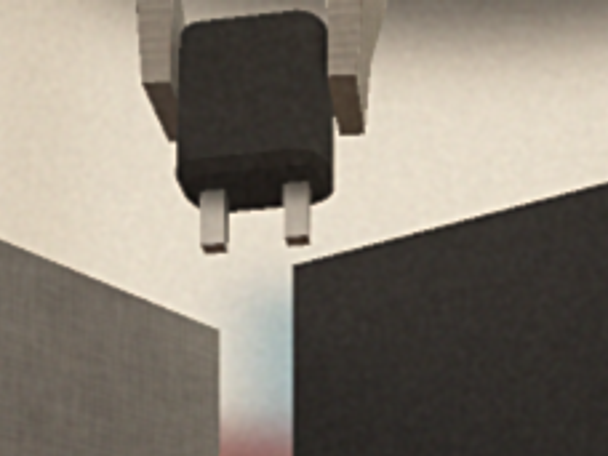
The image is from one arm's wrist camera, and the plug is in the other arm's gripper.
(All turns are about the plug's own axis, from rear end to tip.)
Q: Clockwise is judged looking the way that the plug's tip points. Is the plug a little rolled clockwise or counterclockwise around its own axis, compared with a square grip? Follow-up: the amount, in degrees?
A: Clockwise, 3.8°
